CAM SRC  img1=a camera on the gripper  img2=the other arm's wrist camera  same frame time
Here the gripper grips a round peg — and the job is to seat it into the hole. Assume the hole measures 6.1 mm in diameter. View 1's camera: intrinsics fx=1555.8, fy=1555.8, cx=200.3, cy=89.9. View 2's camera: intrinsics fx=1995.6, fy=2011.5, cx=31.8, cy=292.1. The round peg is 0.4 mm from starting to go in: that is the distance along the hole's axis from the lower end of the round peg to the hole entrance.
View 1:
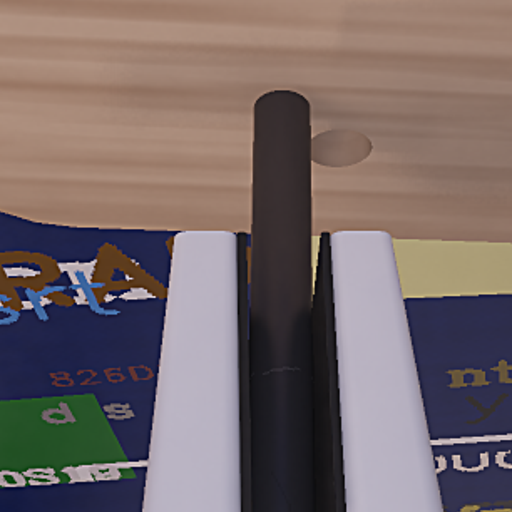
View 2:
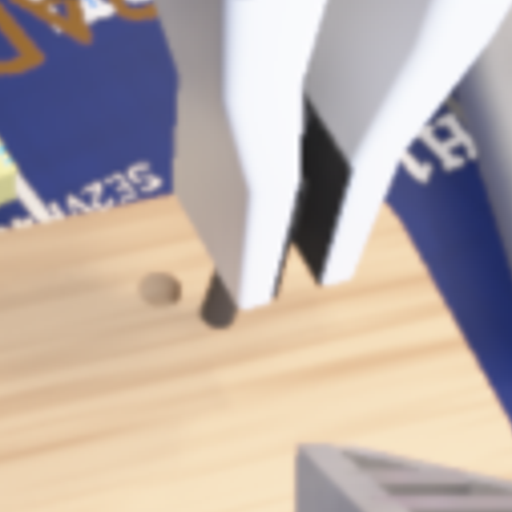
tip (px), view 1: (282, 108)
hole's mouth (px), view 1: (338, 148)
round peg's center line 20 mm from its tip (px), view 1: (281, 299)
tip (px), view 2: (217, 314)
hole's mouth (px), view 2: (160, 289)
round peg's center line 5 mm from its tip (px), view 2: (224, 293)
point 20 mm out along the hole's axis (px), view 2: (177, 192)
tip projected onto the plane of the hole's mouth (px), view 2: (217, 315)
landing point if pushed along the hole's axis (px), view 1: (281, 105)
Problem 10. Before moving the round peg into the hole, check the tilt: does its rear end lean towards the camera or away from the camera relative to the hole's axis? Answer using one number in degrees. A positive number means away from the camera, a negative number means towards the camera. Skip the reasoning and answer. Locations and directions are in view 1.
-5
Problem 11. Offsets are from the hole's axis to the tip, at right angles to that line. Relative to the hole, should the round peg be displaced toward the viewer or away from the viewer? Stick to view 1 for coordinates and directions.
Away from the viewer
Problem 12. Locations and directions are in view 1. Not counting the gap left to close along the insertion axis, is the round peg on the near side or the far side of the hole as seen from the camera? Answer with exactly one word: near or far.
near
